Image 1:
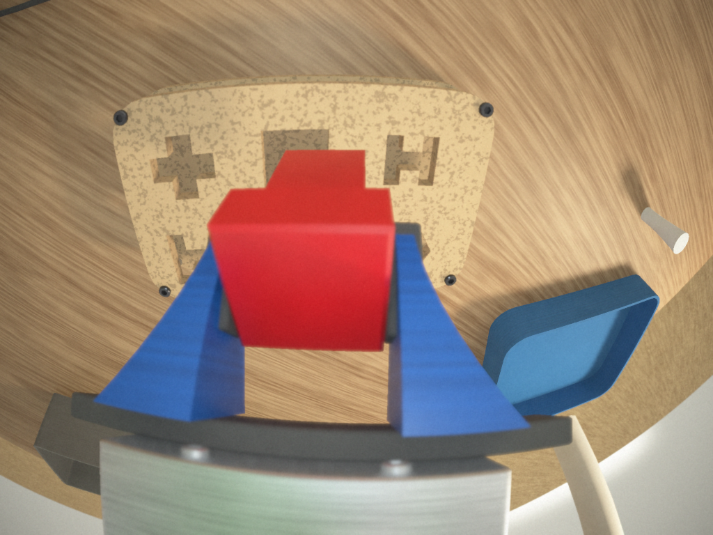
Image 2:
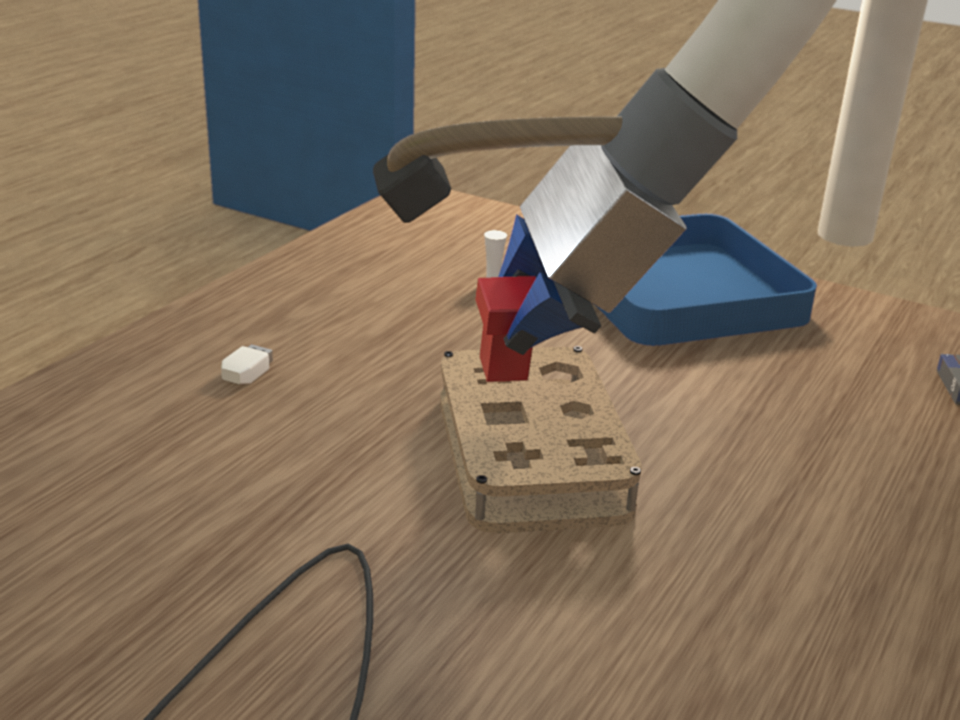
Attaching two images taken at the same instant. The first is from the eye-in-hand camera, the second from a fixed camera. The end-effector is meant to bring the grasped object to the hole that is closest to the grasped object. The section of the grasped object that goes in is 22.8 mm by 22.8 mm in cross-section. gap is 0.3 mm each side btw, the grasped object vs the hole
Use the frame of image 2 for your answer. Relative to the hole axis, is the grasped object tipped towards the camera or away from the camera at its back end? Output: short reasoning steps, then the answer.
Tip at [503, 370]
50 mm back along its center line: [513, 293]
If it were straight, that would be at [507, 287]
The difference has a component of 5.4 px towards the camera
At about 0.81 px/mm, that's 5.4 / 0.81 = 6.7 mm
Its back end leans asin(6.7 / 50) = 8° that way, so its tip points away from the camera
So: towards
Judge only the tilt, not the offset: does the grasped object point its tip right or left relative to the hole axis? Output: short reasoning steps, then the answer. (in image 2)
Tip at [503, 370]
50 mm back along its center line: [513, 293]
If it were straight, that would be at [507, 287]
The difference has a component of 5.8 px right
At about 1.91 px/mm, that's 5.8 / 1.91 = 3.0 mm
Its back end leans asin(3.0 / 50) = 3° that way, so its tip points left
So: left
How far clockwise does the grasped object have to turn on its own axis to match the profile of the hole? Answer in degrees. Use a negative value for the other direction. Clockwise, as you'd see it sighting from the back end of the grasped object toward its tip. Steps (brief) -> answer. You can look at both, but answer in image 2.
Across its tip, its midline runs from [484, 370] to [521, 369]
Matched to the hole, that would run from [484, 370] to [521, 370]
So it's rolled about 2° counterclockwise
So: 2
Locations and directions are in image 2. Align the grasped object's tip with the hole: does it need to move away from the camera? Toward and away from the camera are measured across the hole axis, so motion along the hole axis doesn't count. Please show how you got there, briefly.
Image 2: tip at [503, 370], hole at [504, 413]
Image 1: tip at [326, 183], hole at [295, 161]
Let g be the gap along the axis, d the offset away from image 2's camera, and s the offset to the right in image 2
s ≈ -2.1 mm
In image 2 it looks 23.3 mm out along the axis: 0.86 g + 0.52 d = 23.3
In image 1 it looks 9.9 mm across the axis (right is positive): 0.99 d - 0.1 s = 9.9
Solving: g = 21.2 mm, d = 9.8 mm
So: no
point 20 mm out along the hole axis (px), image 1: [294, 183]
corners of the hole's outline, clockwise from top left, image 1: [260, 131], [329, 129], [328, 190], [264, 192]
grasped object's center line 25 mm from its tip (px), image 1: [317, 226]
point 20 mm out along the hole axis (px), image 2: [506, 381]
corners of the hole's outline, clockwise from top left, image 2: [480, 403], [521, 401], [529, 423], [486, 425]
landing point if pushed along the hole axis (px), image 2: [501, 403]
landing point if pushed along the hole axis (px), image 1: [323, 160]
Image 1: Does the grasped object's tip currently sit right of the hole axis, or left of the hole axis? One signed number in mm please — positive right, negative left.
9.9
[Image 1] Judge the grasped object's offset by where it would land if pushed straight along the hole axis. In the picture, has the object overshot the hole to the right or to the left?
It has overshot to the right.
